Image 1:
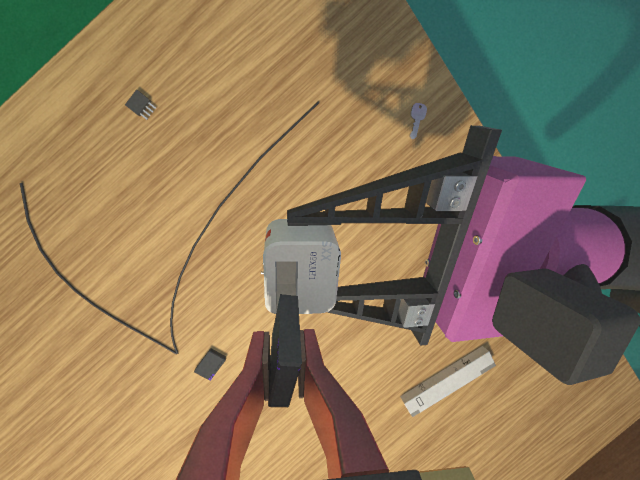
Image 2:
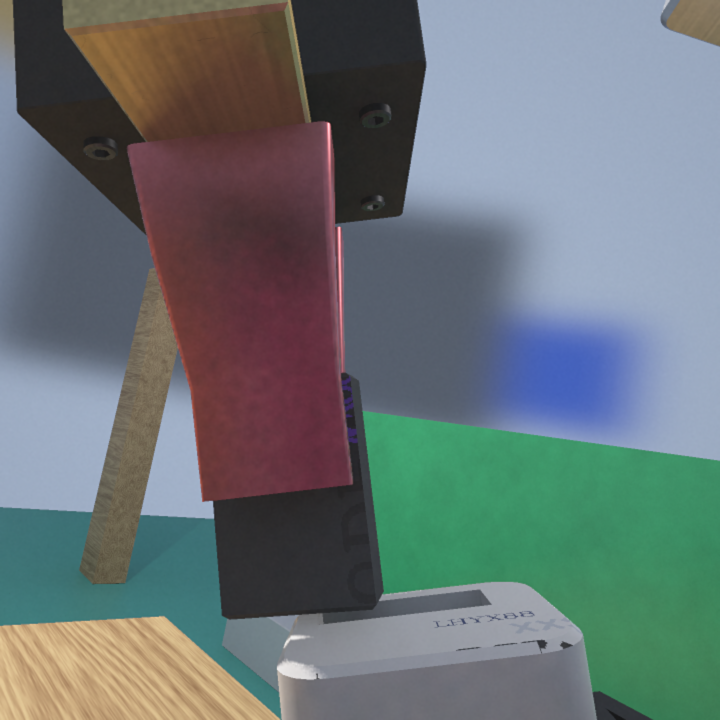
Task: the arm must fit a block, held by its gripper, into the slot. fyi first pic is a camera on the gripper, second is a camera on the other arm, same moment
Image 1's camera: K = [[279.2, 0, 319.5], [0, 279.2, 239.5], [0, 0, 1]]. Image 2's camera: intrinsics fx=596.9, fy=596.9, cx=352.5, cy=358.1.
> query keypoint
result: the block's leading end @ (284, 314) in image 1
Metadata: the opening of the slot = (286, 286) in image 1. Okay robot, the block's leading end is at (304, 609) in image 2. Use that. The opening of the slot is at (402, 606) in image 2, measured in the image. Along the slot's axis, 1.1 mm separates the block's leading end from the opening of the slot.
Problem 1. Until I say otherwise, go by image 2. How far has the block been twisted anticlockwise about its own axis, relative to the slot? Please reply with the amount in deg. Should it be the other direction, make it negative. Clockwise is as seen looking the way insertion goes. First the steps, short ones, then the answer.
Across its leading end, its midline runs from (237, 614) to (375, 604)
Matched to the slot, that would run from (233, 617) to (376, 600)
So it's rolled about 10° clockwise
Final answer: -10
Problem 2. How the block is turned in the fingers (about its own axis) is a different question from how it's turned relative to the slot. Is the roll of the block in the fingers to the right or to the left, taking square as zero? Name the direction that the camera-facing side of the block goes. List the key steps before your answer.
Across its leading end, its midline runs from (237, 614) to (375, 604)
Square in the fingers, that would run from (233, 617) to (376, 600)
So it's rolled about 10° to the left
Final answer: Left
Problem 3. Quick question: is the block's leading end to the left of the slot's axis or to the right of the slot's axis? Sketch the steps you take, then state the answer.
Leading end at (304, 609), slot at (402, 606)
Gap along the axis ≈ 1.1 mm
Pushed straight in, it lands at (305, 615)
Its miss has a component of 97.4 px to the left
Scale that way ≈ 6.11 px/mm
Offset = 97.4 / 6.11 = 15.9 mm
Final answer: Left
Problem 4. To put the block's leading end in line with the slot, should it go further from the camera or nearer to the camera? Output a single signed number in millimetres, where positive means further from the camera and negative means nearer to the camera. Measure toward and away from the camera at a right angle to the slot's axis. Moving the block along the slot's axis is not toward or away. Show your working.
Image 2: leading end at (304, 609), slot at (402, 606)
Image 1: leading end at (284, 314), slot at (286, 286)
Let g be the gap along the axis, d the offset away from image 2's camera, and s the offset to the right in image 2
s ≈ -16.0 mm
In image 2 it looks 1.2 mm out along the axis: 0.97 g + 0.25 d + 0.02 s = 1.2
In image 1 it looks -1.2 mm across the axis (right is positive): -1.0 d - 0.04 s = -1.2
Solving: g = 1.1 mm, d = 1.8 mm
Final answer: -1.8
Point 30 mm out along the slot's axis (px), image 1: (287, 337)
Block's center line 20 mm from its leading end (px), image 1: (284, 348)
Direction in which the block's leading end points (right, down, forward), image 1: [-0.11, -0.48, 0.87]
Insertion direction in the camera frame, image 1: [-0.11, -0.48, 0.87]
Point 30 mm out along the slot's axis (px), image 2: (380, 422)
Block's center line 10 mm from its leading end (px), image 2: (298, 546)
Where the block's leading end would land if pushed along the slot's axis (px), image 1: (284, 312)
